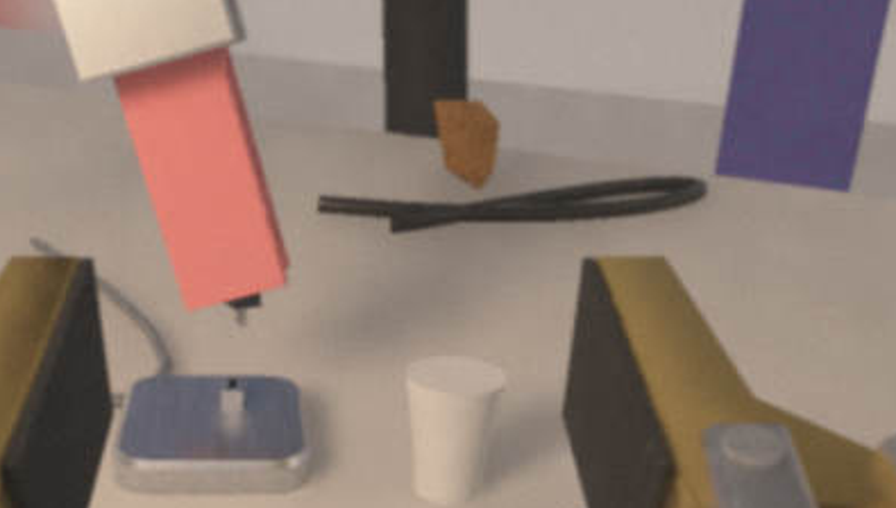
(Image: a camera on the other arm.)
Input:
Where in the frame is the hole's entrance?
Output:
(232, 383)
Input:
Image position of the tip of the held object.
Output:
(241, 325)
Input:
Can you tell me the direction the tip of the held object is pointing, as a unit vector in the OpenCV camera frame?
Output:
[-0.01, 0.96, 0.30]
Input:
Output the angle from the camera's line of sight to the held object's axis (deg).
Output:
76°
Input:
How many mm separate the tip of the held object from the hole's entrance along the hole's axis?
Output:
11.6 mm
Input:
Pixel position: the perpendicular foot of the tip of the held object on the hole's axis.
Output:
(232, 336)
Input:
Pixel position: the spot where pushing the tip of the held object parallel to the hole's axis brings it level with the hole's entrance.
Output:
(241, 371)
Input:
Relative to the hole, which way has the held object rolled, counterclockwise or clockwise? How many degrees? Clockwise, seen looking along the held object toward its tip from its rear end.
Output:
Hard to tell from this view: somewhere between 13° counterclockwise and 62° counterclockwise. I'd look again from closer, or from another side.
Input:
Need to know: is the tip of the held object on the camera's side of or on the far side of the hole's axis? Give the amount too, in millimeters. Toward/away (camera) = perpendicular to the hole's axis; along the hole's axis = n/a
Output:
Far side, 7.4 mm
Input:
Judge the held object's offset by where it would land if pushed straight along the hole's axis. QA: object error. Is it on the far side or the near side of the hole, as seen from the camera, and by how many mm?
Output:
Far side, 7.4 mm
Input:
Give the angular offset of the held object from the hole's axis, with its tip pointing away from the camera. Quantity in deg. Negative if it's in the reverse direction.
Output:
-6
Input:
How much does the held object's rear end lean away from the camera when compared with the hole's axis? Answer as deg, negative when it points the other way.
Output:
+6
